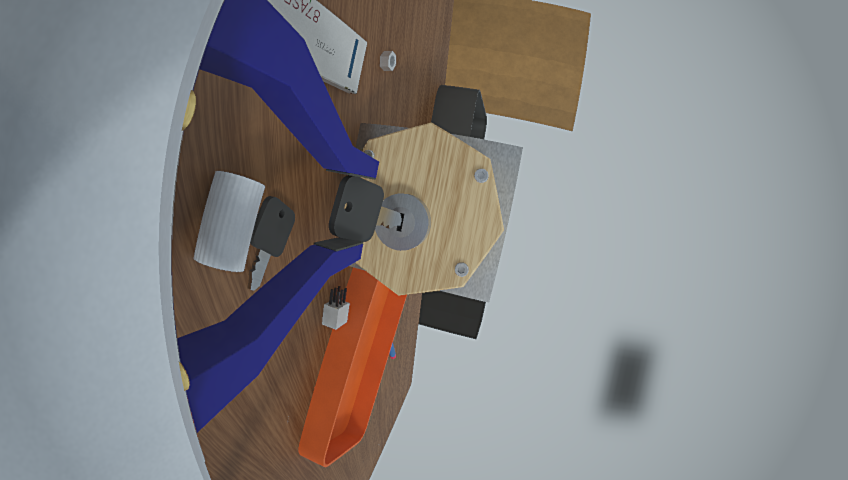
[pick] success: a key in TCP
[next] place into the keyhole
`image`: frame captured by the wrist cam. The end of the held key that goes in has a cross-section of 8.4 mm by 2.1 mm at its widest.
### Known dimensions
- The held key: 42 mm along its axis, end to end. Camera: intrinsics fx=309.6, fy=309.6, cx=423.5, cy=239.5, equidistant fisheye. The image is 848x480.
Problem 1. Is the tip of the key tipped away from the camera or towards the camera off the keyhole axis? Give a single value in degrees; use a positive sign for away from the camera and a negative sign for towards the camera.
-13
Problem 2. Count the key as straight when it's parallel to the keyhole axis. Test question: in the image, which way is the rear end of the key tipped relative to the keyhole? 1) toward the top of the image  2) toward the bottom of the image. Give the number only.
1
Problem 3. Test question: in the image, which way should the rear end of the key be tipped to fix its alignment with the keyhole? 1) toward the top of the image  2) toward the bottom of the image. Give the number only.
2
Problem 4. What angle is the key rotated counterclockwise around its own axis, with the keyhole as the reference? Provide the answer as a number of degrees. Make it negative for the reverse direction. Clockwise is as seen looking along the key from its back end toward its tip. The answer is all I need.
-1
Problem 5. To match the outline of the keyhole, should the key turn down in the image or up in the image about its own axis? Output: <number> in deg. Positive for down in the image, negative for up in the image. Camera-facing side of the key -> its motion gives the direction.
-1
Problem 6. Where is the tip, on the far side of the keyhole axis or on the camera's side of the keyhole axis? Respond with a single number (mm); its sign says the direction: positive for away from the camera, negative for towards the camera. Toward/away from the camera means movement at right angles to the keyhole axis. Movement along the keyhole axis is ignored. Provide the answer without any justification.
0.1
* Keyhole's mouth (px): (400, 222)
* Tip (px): (399, 222)
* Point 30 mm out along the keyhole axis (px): (376, 226)
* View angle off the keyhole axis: 18 deg
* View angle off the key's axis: 35 deg
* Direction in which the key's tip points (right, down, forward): [0.47, 0.12, 0.87]
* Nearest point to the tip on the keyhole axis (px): (399, 222)
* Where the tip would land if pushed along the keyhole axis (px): (400, 222)
